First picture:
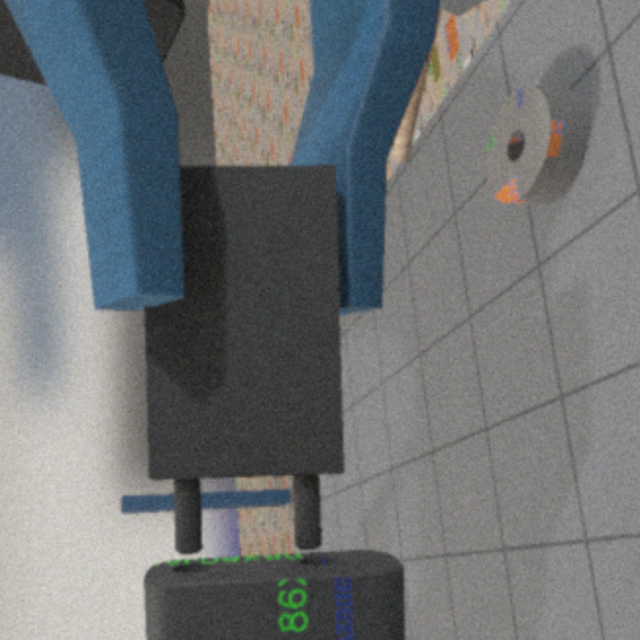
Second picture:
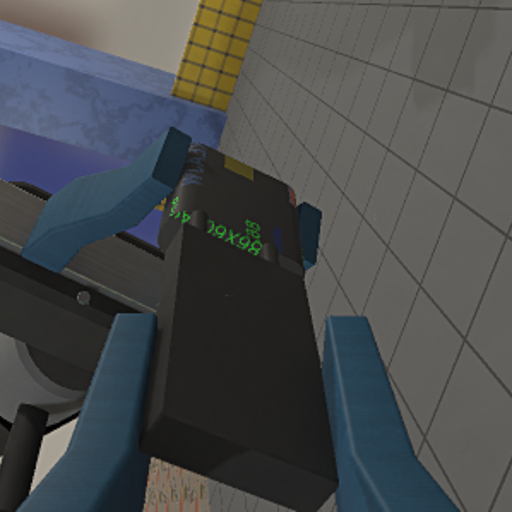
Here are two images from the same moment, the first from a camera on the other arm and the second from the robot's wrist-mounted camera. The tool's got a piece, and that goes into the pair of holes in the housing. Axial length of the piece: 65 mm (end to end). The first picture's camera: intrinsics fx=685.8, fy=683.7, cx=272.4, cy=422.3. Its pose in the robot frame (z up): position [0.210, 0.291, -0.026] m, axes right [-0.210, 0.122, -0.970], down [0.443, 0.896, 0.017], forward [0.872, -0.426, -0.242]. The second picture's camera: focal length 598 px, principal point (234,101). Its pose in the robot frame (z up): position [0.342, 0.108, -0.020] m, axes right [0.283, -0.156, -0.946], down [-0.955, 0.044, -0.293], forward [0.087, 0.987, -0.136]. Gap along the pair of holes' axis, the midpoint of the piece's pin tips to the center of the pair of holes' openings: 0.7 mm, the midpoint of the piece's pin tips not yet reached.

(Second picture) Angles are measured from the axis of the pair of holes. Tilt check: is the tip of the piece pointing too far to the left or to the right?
left
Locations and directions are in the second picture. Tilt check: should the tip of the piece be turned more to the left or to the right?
right
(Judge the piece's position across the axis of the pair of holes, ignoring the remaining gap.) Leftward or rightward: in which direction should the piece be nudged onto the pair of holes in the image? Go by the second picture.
Leftward
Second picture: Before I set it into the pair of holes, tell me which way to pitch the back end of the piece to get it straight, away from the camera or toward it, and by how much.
Away from the camera by 3°
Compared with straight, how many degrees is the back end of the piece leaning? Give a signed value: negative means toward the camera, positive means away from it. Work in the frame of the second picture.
-3°
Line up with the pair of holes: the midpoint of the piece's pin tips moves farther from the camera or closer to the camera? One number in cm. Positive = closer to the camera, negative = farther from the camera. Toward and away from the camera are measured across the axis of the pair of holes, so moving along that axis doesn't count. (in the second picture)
-0.67
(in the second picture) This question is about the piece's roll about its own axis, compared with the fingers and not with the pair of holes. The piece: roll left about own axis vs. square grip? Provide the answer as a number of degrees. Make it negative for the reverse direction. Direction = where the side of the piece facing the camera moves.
-29
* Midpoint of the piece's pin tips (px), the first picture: (249,550)
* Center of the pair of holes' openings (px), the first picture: (254,564)
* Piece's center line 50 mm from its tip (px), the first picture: (240,259)
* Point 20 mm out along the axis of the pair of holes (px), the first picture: (250,440)
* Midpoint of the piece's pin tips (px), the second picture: (234,233)
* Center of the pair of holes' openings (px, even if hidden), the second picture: (223,252)
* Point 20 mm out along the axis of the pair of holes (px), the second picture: (220,307)
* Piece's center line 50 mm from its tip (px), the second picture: (239,391)
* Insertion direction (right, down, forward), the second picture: [0.02, -0.41, 0.91]
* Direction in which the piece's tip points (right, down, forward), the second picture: [-0.02, -0.36, 0.93]
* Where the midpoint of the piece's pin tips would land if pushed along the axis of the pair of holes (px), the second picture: (234,231)
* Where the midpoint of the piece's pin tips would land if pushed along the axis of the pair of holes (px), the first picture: (249,554)
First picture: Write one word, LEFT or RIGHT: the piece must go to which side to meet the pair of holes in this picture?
RIGHT
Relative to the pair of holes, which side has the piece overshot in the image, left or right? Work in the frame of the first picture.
Left
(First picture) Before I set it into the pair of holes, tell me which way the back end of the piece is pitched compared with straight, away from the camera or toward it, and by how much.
Away from the camera by 4°
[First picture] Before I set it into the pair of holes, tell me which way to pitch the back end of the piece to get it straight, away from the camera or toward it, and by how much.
Toward the camera by 4°
